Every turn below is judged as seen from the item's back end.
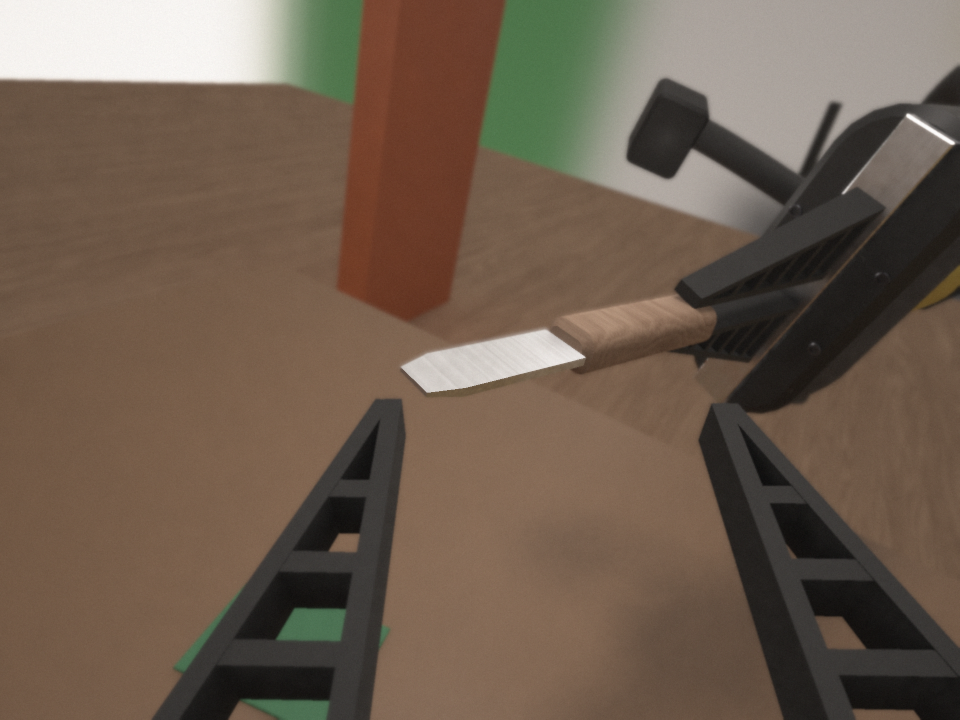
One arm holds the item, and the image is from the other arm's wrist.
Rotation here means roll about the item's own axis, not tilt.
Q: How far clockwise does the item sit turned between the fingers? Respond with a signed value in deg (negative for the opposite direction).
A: +16
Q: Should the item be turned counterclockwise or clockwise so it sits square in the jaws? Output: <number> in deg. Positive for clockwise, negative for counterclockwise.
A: -16
